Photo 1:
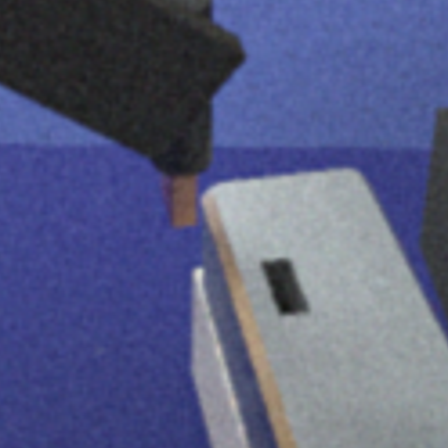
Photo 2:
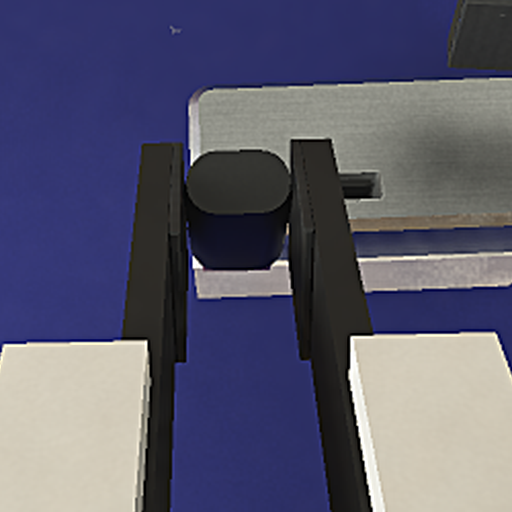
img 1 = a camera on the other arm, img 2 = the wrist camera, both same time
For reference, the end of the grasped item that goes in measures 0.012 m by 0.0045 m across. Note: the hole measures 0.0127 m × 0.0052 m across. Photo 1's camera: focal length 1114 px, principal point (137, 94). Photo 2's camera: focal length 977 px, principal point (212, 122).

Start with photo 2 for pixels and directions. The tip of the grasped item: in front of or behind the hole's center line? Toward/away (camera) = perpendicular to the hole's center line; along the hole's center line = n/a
in front

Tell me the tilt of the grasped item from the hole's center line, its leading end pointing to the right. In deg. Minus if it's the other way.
0

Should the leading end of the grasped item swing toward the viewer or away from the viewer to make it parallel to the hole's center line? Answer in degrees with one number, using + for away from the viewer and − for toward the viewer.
0
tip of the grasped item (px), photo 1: (178, 204)
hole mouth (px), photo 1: (284, 286)
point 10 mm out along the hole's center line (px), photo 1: (288, 239)
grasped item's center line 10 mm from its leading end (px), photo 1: (178, 159)
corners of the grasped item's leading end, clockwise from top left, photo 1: (160, 184), (185, 181), (197, 226), (171, 229)
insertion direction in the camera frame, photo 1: [0.02, 0.82, 0.57]
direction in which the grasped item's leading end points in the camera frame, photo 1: [0.02, 0.82, 0.57]
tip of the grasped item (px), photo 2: (236, 259)
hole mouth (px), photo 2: (347, 186)
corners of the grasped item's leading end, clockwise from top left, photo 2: (202, 247), (269, 246), (270, 270), (203, 272)
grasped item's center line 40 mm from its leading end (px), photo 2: (238, 188)
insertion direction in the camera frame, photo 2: [0.01, 0.38, 0.93]
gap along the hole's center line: 1 mm
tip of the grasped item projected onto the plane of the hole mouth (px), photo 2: (236, 260)
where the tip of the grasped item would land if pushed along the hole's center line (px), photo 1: (178, 209)
